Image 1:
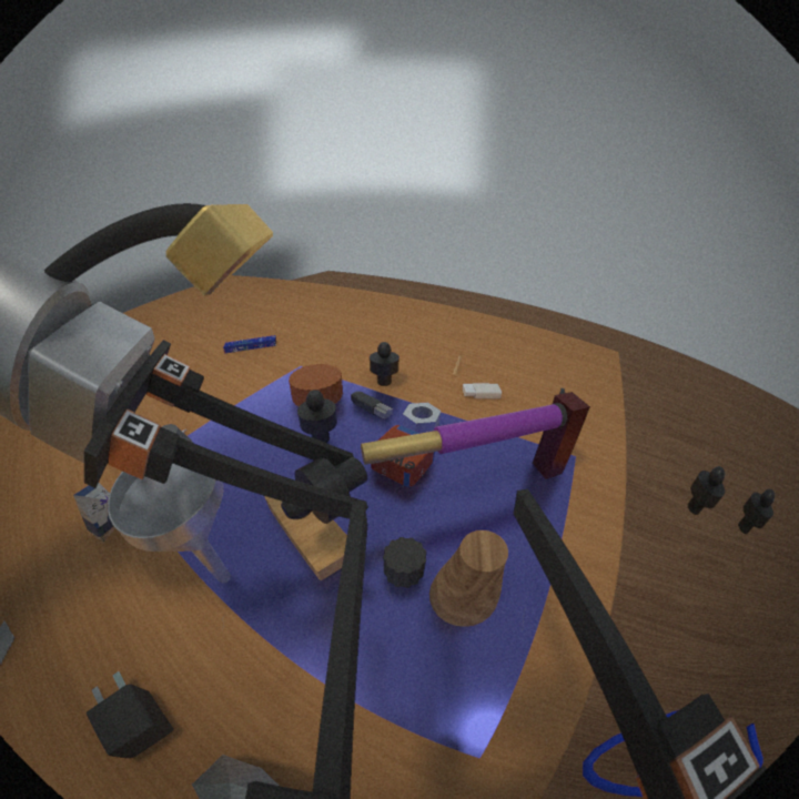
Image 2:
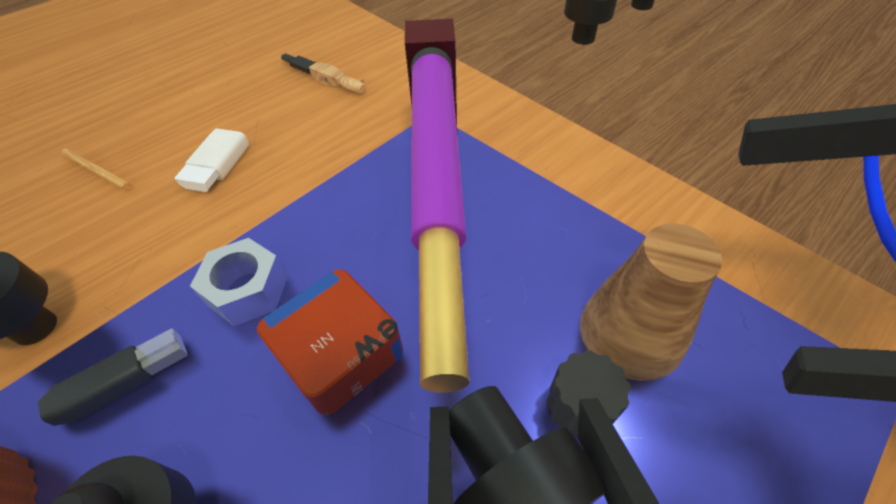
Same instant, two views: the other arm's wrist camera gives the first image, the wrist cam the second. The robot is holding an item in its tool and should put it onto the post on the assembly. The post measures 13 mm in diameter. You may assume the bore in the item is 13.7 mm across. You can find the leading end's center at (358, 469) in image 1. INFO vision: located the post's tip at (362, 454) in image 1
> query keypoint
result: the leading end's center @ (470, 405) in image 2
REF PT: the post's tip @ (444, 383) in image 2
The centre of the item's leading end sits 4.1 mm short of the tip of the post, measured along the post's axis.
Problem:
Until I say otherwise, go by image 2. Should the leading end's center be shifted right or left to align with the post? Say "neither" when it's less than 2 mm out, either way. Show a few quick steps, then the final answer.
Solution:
Leading end at (470, 405), post at (444, 383)
Gap along the axis ≈ 4.1 mm
Pushed straight on, it lands at (469, 390)
Its miss has a component of 24.3 px right
Scale that way ≈ 3.73 px/mm
Offset = 24.3 / 3.73 = 6.5 mm
Answer: left

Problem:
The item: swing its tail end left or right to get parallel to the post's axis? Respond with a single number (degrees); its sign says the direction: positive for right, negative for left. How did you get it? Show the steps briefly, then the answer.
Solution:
Leading end at (470, 405)
20 mm back along its center line: (513, 474)
If it were straight, that would be at (476, 487)
The difference has a component of 37.9 px right
At about 4.11 px/mm, that's 37.9 / 4.11 = 9.2 mm
Its tail end leans asin(9.2 / 20) = 27° that way, so its leading end points left
Answer: -27

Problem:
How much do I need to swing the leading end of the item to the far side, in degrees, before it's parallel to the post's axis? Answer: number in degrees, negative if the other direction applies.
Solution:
-1

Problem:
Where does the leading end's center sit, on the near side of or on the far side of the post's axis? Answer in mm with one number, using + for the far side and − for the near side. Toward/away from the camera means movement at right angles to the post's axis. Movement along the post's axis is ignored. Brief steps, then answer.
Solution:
Image 2: leading end at (470, 405), post at (444, 383)
Image 1: leading end at (358, 469), post at (362, 454)
Let g be the gap along the axis, d the offset away from image 2's camera, and s the offset to the right in image 2
s ≈ 6.5 mm
In image 2 it looks 5.9 mm out along the axis: 0.93 g + 0.36 d - 0.01 s = 5.9
In image 1 it looks 8.8 mm across the axis (down is positive): 0.74 d + 0.67 s = 8.8
Solving: g = 4.1 mm, d = 6.0 mm
Answer: 6.0
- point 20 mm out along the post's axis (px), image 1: (330, 459)
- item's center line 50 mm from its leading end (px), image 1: (286, 510)
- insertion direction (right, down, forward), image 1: [0.96, -0.14, 0.25]
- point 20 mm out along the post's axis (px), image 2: (448, 465)
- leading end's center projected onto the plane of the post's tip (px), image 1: (365, 468)

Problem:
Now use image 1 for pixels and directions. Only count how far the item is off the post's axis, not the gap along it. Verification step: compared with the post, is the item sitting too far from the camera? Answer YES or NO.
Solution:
NO

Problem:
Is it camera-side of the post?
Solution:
Yes.

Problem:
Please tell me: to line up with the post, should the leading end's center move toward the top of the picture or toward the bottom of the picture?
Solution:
up

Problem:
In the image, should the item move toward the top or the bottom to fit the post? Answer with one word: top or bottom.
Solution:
top
